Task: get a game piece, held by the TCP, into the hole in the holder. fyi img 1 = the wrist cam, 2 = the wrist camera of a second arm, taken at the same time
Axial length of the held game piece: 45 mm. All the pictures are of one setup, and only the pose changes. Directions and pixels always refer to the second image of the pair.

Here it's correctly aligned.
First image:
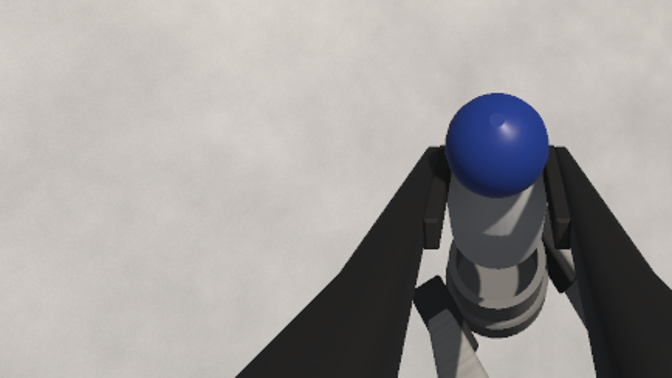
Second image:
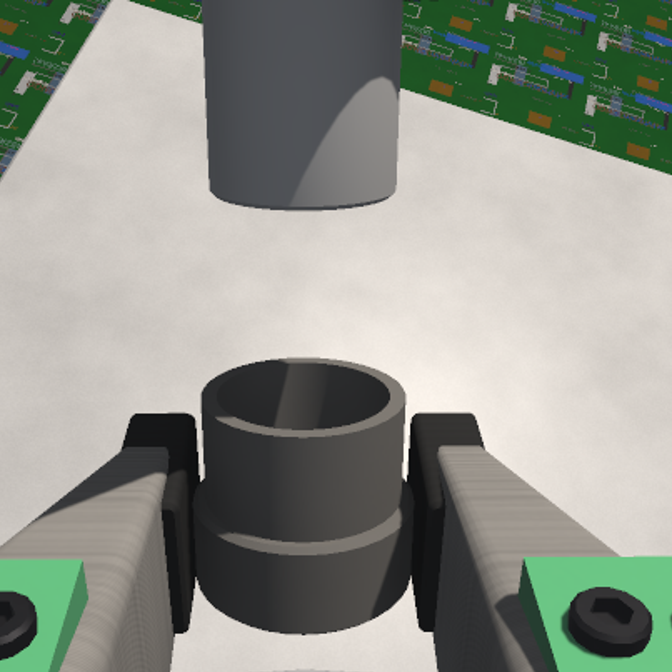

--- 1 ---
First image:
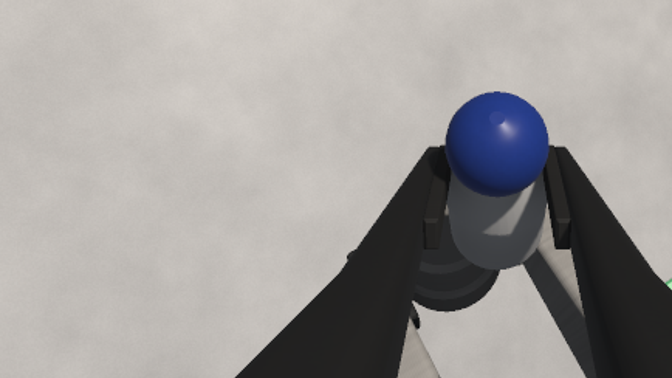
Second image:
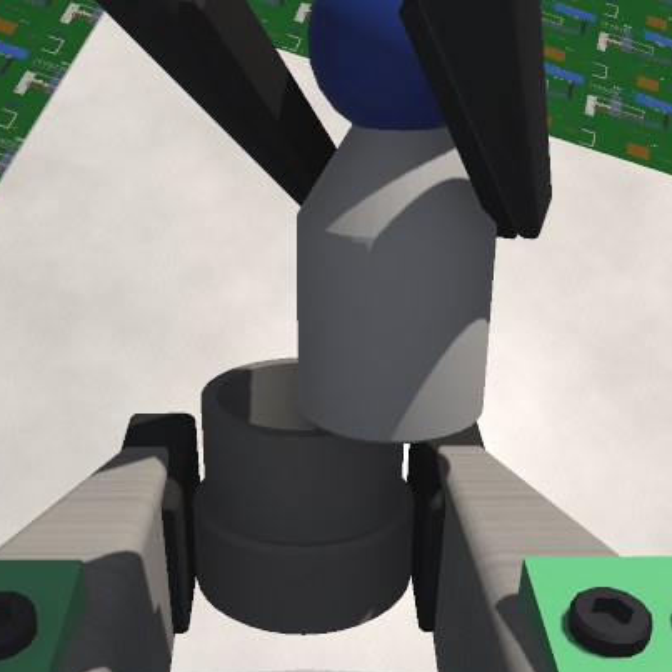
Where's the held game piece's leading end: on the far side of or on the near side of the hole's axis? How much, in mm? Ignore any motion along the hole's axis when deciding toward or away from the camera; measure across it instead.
7.4 mm to the near side
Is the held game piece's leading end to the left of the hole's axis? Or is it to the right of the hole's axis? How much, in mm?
9.5 mm right
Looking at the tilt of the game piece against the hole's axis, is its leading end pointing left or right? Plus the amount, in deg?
0°
